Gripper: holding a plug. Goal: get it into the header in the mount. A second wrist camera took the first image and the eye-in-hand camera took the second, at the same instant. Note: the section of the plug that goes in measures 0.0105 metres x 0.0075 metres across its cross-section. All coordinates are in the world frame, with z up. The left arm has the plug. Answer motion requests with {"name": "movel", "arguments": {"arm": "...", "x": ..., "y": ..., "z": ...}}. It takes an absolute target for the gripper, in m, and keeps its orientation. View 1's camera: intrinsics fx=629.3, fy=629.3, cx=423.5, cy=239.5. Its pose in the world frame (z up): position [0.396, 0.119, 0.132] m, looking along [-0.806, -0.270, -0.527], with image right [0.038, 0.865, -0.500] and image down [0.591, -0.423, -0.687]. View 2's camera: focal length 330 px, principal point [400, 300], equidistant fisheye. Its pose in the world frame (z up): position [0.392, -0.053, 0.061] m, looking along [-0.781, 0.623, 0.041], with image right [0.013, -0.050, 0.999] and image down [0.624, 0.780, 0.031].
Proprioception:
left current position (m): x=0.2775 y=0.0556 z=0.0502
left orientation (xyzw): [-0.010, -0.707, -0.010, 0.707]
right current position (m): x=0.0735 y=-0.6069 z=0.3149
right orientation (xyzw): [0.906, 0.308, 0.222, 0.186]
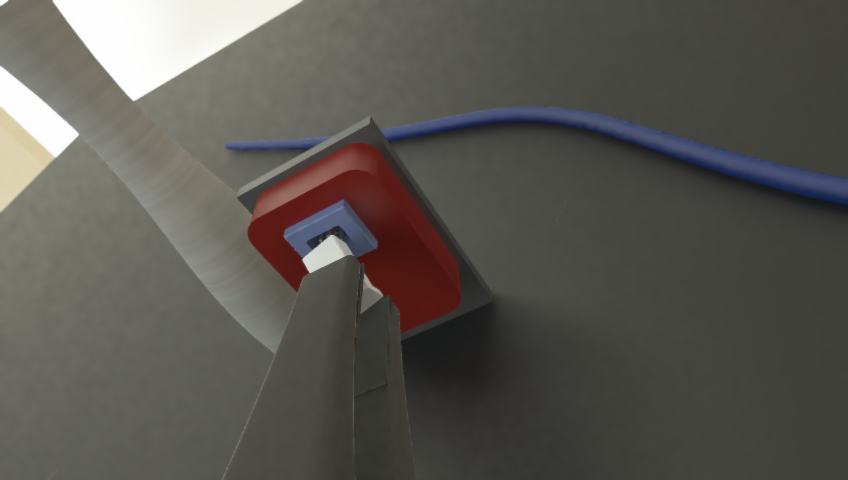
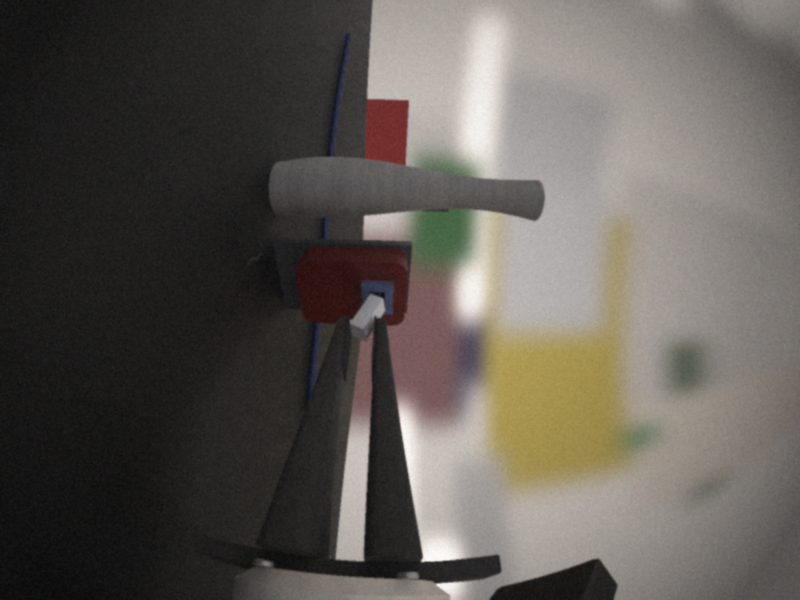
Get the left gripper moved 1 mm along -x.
{"name": "movel", "arguments": {"arm": "left", "x": 0.2765, "y": 0.0556, "z": 0.0502}}
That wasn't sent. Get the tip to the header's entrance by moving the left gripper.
{"name": "movel", "arguments": {"arm": "left", "x": 0.2745, "y": 0.0569, "z": 0.0497}}
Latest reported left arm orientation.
[-0.010, -0.707, -0.010, 0.707]
